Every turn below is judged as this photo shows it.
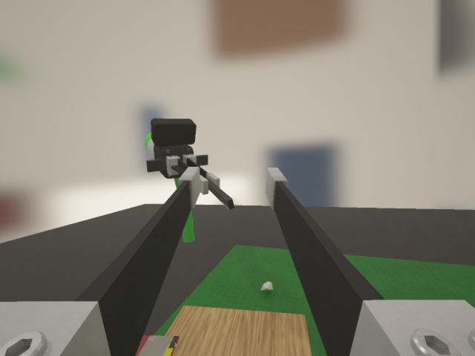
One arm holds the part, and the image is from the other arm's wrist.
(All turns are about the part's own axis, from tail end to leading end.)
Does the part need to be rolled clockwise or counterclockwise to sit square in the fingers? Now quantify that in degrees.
clockwise, 15°
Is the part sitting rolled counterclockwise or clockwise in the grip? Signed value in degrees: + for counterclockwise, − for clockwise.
15
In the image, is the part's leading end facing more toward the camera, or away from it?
toward
